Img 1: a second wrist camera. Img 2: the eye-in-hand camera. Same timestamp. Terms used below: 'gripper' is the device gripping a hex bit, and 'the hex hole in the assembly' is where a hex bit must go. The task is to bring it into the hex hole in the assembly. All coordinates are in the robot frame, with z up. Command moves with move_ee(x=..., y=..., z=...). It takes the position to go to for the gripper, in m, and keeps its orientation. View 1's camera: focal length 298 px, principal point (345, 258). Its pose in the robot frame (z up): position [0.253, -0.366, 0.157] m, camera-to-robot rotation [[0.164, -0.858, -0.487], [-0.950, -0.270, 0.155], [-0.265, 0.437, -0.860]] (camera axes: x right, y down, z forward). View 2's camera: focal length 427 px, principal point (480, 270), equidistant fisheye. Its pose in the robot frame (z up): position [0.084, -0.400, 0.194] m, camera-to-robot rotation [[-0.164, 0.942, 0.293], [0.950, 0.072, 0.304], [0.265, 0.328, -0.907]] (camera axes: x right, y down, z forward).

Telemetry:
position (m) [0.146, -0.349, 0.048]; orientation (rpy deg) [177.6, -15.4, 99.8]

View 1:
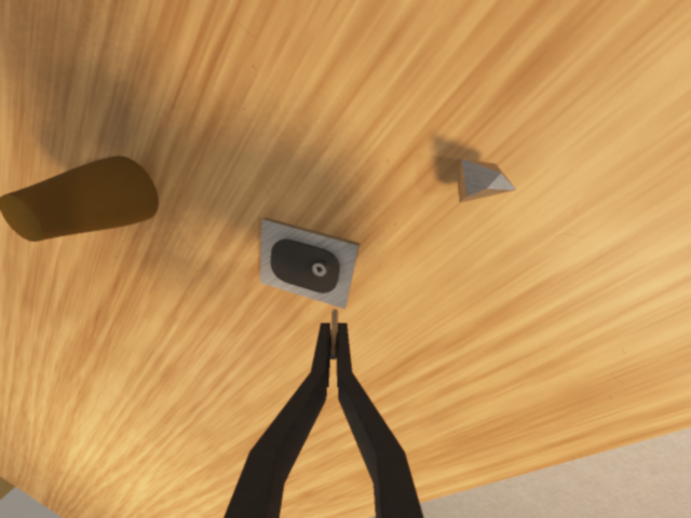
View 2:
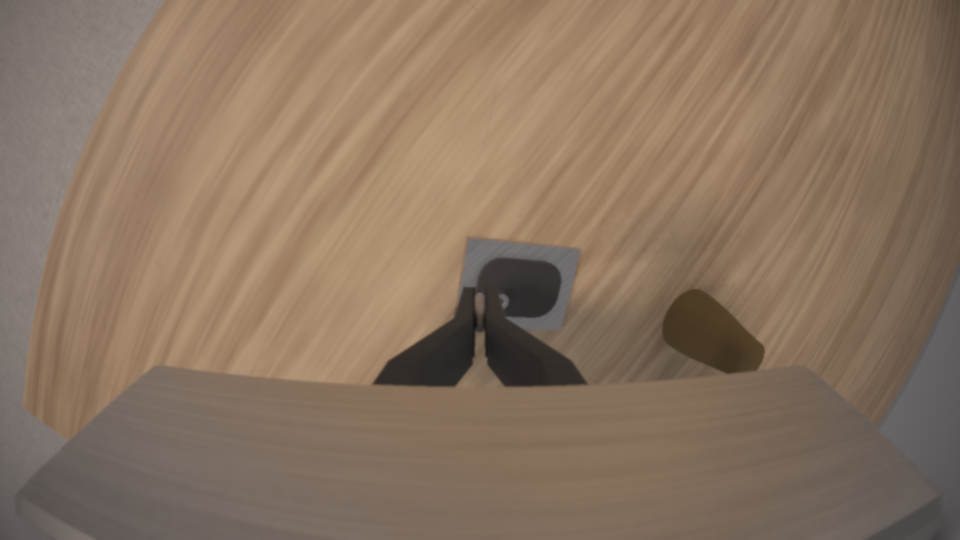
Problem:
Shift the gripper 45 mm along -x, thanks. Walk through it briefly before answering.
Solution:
Now at [0.146, -0.349, 0.048]
Move by [-0.045, 0.000, 0.000]
x: 0.146 - 0.045 = 0.101
y: -0.349 + 0.000 = -0.349
z: 0.048 + 0.000 = 0.048
=> move_ee(x=0.101, y=-0.349, z=0.048)
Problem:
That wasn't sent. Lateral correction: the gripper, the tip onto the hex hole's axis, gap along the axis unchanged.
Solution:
move_ee(x=0.156, y=-0.331, z=0.048)
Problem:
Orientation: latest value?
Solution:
[177.6, -15.4, 99.8]
